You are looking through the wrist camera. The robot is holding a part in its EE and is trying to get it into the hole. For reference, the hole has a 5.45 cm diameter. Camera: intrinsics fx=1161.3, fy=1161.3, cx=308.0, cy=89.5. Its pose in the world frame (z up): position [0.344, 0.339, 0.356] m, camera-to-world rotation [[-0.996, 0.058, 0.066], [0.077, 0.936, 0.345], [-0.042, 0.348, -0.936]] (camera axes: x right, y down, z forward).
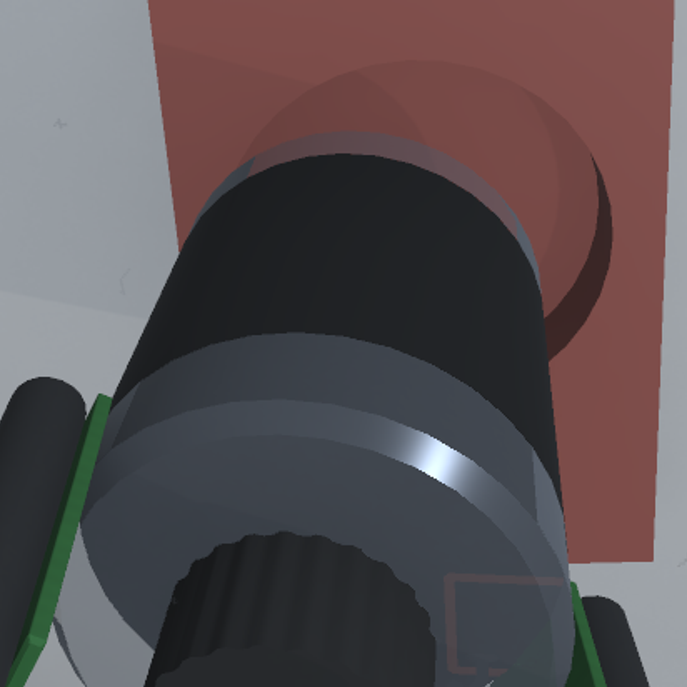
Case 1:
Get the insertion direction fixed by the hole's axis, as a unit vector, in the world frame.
[0.00, 0.00, -1.00]
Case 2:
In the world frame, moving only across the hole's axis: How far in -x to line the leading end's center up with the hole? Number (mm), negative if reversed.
+7.9
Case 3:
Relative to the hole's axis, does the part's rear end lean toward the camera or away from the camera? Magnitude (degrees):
Away, 1°
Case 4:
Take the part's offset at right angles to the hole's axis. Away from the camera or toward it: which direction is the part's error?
Away from the camera.
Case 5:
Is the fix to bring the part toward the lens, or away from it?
Toward the lens, 3.1 mm.
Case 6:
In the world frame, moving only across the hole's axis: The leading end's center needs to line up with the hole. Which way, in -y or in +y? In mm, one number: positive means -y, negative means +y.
+3.0
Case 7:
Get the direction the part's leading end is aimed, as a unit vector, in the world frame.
[-0.09, -0.02, -1.00]
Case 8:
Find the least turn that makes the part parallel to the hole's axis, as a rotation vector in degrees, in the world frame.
[1, -5, 0]
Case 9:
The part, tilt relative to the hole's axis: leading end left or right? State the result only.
Right
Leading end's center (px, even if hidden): (359, 287)
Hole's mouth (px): (415, 244)
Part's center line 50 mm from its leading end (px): (313, 560)
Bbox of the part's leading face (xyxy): [200, 140, 523, 420]
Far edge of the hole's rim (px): (421, 408)
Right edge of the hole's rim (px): (612, 237)
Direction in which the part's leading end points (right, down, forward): [0.13, -0.37, 0.92]
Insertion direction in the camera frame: [0.04, -0.35, 0.94]
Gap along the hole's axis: 5.8 mm
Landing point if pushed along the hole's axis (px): (359, 266)
